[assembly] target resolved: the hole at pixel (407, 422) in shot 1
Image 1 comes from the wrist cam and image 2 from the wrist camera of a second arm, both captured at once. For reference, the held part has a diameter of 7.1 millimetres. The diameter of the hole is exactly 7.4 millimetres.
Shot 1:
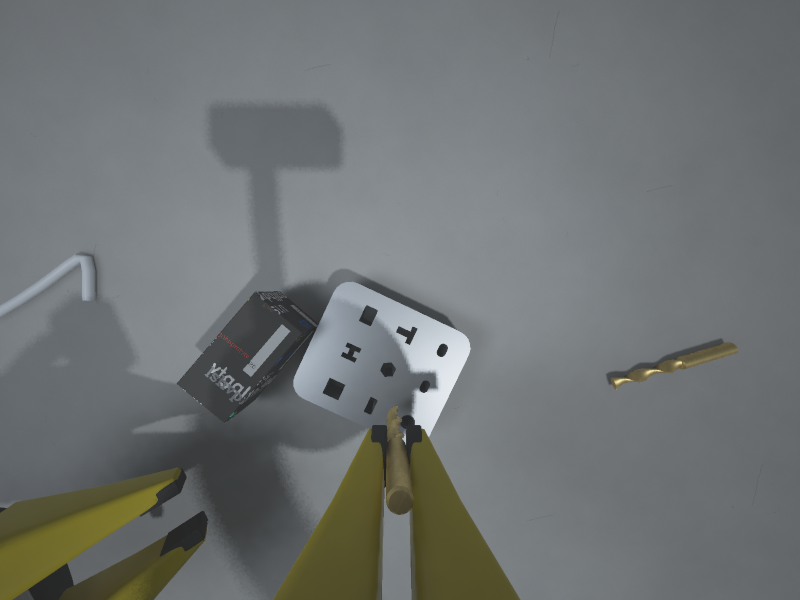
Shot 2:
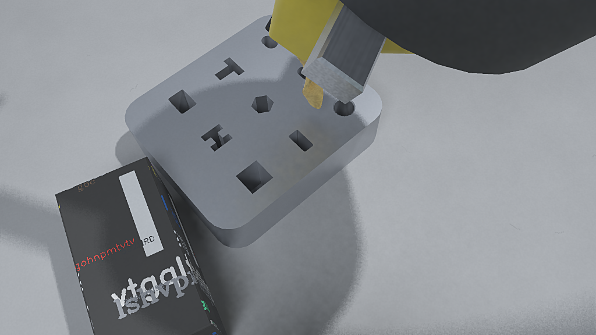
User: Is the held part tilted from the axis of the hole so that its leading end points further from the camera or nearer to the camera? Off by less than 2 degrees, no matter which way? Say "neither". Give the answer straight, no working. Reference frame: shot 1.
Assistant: further
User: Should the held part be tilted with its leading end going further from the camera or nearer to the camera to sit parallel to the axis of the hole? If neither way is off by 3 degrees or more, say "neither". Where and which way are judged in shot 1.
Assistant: nearer
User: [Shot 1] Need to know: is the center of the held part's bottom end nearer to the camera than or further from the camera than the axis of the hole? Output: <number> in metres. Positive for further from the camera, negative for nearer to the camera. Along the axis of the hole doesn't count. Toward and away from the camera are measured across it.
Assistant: -0.0093
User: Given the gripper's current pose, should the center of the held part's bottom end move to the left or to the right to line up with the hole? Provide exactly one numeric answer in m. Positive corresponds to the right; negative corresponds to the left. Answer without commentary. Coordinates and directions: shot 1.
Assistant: 0.0066
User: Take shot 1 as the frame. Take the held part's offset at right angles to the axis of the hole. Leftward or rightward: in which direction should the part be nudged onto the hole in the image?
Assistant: Rightward
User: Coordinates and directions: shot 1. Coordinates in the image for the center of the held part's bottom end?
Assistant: (393,412)
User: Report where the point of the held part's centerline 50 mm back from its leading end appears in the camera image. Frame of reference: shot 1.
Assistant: (397,460)
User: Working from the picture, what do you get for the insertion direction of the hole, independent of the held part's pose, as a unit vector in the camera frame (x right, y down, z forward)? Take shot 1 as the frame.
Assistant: [-0.01, -0.04, 1.00]
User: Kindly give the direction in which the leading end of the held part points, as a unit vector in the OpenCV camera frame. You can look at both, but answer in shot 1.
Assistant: [-0.03, 0.06, 1.00]
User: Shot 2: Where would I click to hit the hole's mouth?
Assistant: (344,107)
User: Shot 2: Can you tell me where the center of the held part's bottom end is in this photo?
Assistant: (314,102)
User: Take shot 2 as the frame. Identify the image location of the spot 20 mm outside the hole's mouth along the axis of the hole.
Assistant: (347,71)
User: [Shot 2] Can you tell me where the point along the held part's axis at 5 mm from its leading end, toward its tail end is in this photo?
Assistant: (312,92)
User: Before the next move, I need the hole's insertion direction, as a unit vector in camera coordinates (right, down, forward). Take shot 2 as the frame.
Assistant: [0.02, 0.47, 0.88]
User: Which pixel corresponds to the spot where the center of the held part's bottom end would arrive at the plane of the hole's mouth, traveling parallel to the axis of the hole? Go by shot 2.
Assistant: (313,114)
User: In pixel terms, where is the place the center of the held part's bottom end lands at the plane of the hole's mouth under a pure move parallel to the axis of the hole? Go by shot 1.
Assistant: (393,405)
